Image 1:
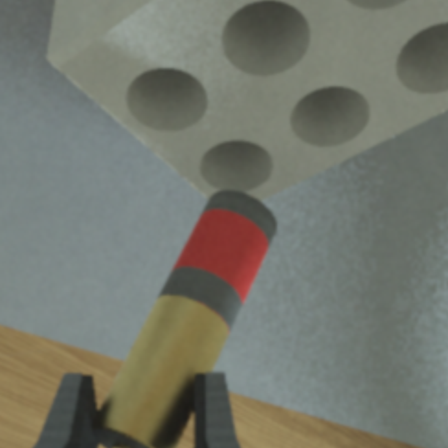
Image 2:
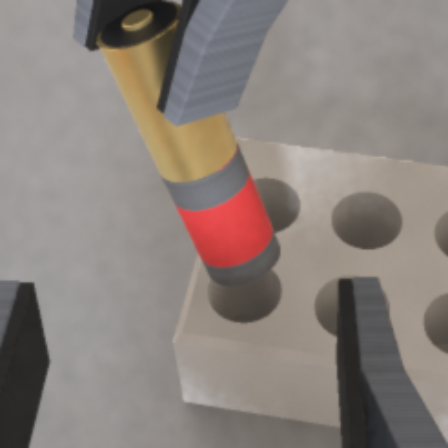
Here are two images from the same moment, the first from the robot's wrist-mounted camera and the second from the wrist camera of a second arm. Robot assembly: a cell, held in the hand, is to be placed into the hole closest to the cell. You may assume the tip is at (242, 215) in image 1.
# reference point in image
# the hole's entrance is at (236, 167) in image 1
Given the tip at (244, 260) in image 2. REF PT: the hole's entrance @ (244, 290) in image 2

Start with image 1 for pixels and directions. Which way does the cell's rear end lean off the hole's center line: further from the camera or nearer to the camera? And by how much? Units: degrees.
Further, 1.6 degrees
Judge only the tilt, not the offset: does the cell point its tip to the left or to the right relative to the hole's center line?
Right
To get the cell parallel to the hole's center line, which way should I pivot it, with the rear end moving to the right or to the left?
Right
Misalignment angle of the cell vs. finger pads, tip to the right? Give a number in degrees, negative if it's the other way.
23.0
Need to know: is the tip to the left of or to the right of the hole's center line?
Right
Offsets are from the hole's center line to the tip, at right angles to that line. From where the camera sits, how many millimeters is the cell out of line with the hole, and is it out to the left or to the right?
1.2 mm, to the right
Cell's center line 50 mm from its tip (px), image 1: (157, 388)
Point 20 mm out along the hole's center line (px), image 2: (241, 244)
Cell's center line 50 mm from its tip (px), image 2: (166, 85)
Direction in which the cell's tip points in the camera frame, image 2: [0.30, 0.74, 0.61]
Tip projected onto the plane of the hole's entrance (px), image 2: (246, 294)
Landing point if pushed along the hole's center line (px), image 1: (241, 168)
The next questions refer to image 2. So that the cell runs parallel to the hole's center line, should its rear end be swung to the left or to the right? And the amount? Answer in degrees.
Right, 16.1 degrees
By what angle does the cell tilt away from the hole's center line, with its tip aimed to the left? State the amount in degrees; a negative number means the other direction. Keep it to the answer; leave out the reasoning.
-16.1
